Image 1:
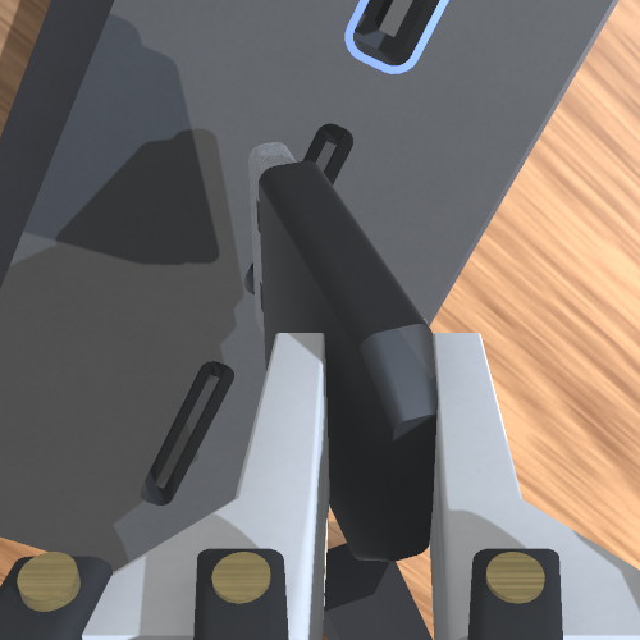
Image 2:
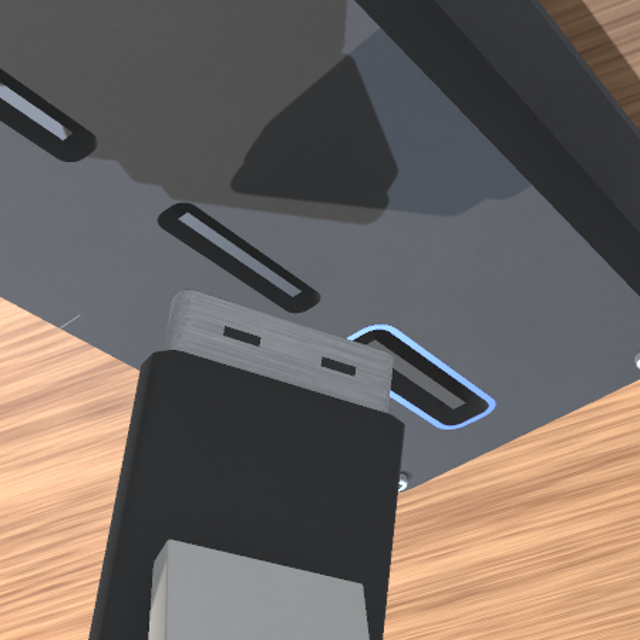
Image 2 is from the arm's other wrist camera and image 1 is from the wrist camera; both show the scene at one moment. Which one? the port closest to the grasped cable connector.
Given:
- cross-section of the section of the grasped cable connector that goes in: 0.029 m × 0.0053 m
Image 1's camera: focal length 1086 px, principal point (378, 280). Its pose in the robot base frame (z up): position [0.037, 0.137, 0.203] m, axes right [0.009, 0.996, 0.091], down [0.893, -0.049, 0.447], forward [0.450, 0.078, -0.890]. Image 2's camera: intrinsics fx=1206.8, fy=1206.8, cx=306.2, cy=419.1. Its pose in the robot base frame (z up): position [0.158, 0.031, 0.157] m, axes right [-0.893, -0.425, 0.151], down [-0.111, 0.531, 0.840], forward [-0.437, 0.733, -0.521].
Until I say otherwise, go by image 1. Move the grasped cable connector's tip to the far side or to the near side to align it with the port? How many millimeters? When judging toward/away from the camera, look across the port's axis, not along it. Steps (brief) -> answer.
Image 1: tip at (270, 237), port at (297, 214)
Image 2: tip at (286, 328), port at (243, 261)
Let g be the gap along the axis, d the offset away from image 1's camera, and s the offset to the right in image 1
s ≈ -3.8 mm
In image 1 it looks 3.0 mm out along the axis: 0.39 g + 0.92 d + 0.03 s = 3.0
In image 2 it looks 8.8 mm out along the axis: 0.77 g - 0.31 d + 0.55 s = 8.8
Solving: g = 13.2 mm, d = -2.2 mm
So: 2.2 mm to the far side
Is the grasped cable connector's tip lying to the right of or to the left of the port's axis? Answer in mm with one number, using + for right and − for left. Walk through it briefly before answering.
Tip at (270, 237), port at (297, 214)
Gap along the axis ≈ 13.1 mm
Pushed straight in, it lands at (270, 200)
Its miss has a component of 26.1 px left
Scale that way ≈ 6.93 px/mm
Offset = 26.1 / 6.93 = 3.8 mm
So: -3.8
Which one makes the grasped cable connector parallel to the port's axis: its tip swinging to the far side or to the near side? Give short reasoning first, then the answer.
Tip at (270, 237)
30 mm back along its center line: (349, 378)
If it were straight, that would be at (271, 351)
The difference has a component of 37.6 px to the far side
At about 7.75 px/mm, that's 37.6 / 7.75 = 4.9 mm
Its rear end leans asin(4.9 / 30) = 9° that way, so its tip points to the near side
So: far side
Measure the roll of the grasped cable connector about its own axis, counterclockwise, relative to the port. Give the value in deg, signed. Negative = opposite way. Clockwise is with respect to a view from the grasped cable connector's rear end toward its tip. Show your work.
Across its tip, its midline runs from (251, 241) to (289, 234)
Matched to the port, that would run from (253, 233) to (287, 242)
So it's rolled about 27° counterclockwise
So: +27
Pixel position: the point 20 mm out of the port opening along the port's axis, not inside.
(301, 275)
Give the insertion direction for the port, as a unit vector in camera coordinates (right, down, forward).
[-0.09, -0.45, 0.89]
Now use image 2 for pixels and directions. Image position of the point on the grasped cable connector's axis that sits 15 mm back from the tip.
(269, 443)
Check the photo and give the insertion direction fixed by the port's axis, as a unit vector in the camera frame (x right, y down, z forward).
[-0.15, -0.84, 0.52]
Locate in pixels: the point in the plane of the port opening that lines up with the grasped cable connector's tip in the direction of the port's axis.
(271, 246)
